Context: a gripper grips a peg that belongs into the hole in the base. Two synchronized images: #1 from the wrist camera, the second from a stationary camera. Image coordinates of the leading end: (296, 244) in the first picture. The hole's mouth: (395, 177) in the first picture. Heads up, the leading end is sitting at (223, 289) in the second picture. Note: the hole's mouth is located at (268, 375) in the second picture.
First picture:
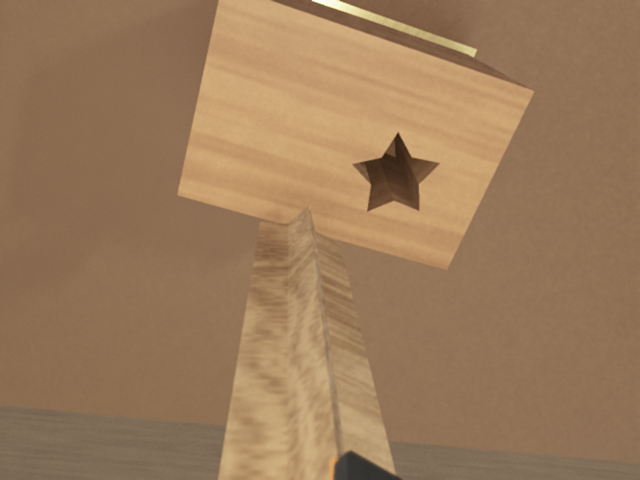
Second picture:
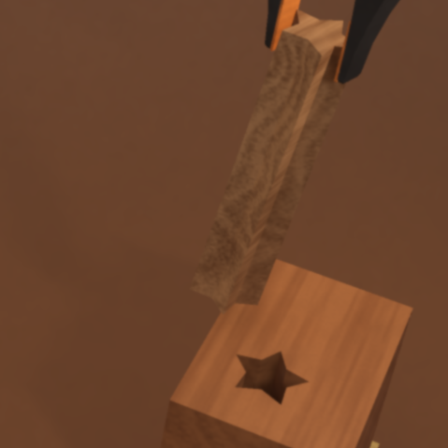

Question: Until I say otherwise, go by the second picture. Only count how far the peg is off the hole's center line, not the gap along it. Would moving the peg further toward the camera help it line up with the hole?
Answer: Yes
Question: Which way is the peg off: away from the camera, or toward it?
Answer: away
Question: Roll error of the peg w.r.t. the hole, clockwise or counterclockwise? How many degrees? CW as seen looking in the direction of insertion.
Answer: Clockwise, 17.4°
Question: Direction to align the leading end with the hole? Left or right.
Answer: Right
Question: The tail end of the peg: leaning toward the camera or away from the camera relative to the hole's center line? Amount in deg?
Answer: Toward, 1.3°
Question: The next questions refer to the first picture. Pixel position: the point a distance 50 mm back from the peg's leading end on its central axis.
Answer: (299, 345)
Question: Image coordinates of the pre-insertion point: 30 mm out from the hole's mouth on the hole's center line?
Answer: (414, 225)
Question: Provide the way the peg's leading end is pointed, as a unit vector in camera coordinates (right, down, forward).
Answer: [-0.05, -0.35, 0.93]
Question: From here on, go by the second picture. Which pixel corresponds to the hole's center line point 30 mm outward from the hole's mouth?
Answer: (286, 300)
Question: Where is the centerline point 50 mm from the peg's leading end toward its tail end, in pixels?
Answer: (269, 167)
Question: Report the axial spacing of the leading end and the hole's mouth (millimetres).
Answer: 8 mm
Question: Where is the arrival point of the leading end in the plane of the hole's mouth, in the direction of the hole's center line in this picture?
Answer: (219, 309)
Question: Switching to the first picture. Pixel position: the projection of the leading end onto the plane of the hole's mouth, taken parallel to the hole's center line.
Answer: (297, 230)
